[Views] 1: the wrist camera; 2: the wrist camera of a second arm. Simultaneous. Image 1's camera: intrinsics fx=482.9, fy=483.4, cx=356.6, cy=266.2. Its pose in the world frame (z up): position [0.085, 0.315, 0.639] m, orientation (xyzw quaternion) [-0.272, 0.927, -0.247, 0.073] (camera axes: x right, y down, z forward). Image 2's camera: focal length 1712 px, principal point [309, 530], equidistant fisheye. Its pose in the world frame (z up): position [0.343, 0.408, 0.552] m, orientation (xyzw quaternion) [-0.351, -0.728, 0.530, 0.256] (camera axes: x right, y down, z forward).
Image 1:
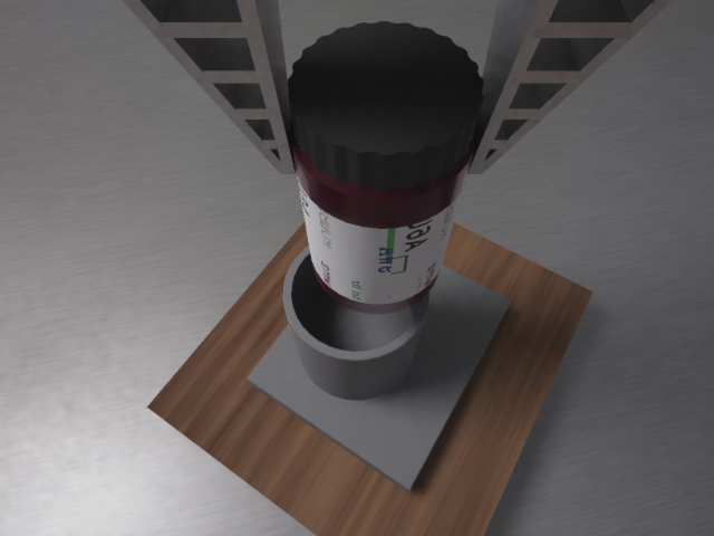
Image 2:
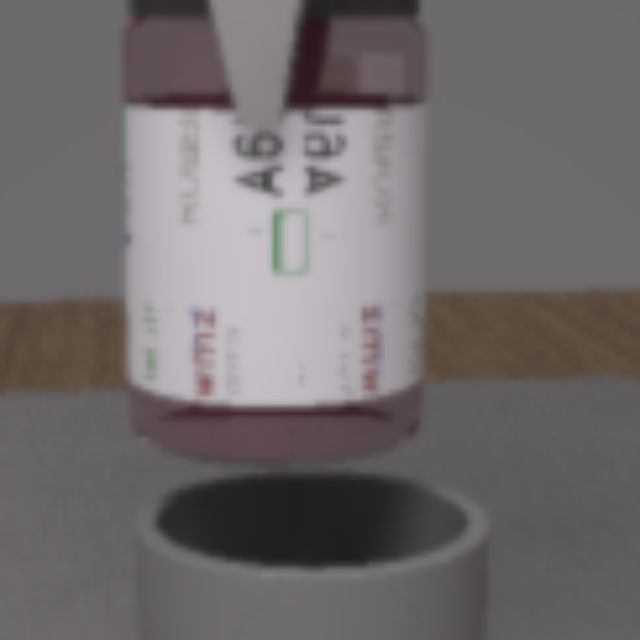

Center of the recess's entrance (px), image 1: [356, 289]
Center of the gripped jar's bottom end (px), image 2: [275, 430]
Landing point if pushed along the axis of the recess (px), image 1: [375, 274]
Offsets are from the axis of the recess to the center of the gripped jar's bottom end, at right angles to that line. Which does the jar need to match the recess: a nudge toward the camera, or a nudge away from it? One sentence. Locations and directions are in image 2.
It needs a nudge toward the camera.
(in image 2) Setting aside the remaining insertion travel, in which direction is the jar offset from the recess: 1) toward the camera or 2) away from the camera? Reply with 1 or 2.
2
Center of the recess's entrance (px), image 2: [312, 517]
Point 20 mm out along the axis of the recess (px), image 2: [312, 400]
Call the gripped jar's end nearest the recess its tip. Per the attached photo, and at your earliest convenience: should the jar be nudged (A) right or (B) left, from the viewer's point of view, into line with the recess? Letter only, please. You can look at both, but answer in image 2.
A
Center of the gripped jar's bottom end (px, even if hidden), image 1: [376, 258]
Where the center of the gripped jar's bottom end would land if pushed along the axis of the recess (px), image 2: [276, 503]
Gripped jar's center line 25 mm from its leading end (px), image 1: [378, 220]
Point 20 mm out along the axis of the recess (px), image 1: [356, 264]
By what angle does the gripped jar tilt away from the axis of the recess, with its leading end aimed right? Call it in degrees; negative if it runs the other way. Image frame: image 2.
0
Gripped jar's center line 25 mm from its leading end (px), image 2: [275, 284]
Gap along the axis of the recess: 12.8 mm
